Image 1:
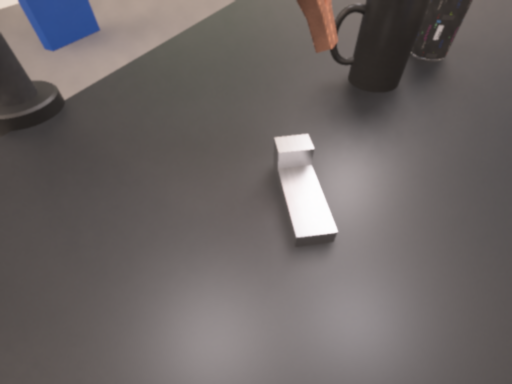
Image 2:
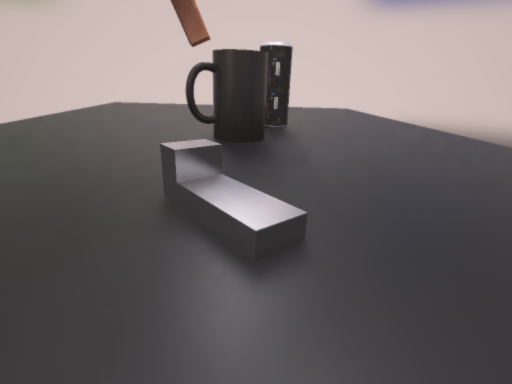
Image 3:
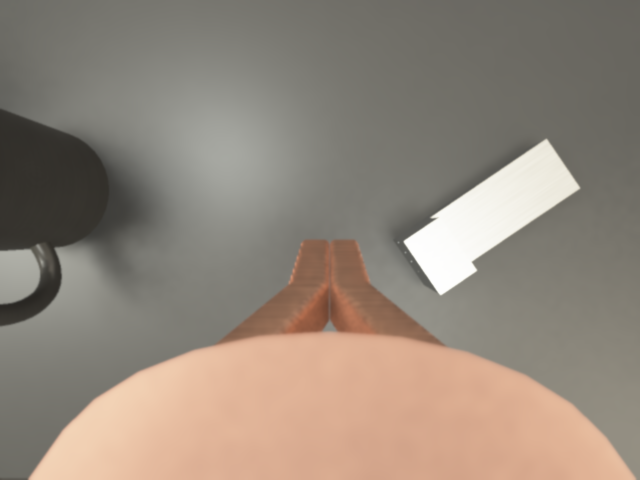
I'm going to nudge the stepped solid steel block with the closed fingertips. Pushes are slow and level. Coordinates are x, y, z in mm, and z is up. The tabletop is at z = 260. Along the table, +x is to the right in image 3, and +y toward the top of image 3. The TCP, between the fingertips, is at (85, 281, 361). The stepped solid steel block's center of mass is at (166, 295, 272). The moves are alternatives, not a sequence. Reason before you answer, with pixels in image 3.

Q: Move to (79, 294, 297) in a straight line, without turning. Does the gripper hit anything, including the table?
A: Path of the gripper's tip: (329, 259) to (317, 224)
Height above the table: 101 mm to 37 mm
Nothing is in the way.
Answer: No.

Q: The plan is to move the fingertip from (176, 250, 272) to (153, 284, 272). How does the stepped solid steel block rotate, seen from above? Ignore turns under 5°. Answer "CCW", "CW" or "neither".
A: Center of mass: (472, 223)
Path: (489, 301) to (449, 242)
Looking along the push, its line passes 17 mm left of the center of mass.
Pushing on the left turns it clockwise.
Answer: CW

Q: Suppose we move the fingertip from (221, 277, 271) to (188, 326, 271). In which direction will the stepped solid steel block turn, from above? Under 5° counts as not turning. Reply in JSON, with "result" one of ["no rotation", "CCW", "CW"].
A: Center of mass: (472, 223)
Path: (569, 254) to (511, 168)
Looking along the push, its line passes 35 mm right of the center of mass.
Pushing on the right turns it counterclockwise.
Answer: {"result": "CCW"}

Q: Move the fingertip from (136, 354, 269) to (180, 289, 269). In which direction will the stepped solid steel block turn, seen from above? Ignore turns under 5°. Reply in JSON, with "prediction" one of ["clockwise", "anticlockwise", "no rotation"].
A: Center of mass: (472, 223)
Path: (419, 119) to (496, 233)
Looking along the push, its line passes 9 mm left of the center of mass.
Pushing on the left turns it clockwise.
Answer: {"prediction": "clockwise"}

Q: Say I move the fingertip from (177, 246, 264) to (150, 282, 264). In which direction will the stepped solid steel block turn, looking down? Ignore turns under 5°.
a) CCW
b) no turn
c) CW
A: Center of mass: (472, 223)
Path: (485, 308) to (440, 245)
Looking along the push, its line passes 20 mm left of the center of mass.
Pushing on the left turns it clockwise.
Answer: c

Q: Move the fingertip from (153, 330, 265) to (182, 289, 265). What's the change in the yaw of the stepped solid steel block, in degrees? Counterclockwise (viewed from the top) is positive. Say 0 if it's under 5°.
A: Center of mass: (472, 223)
Path: (446, 162) to (495, 234)
Looking along the push, its line passes 9 mm left of the center of mass.
Pushing on the left turns it clockwise.
Answer: -39
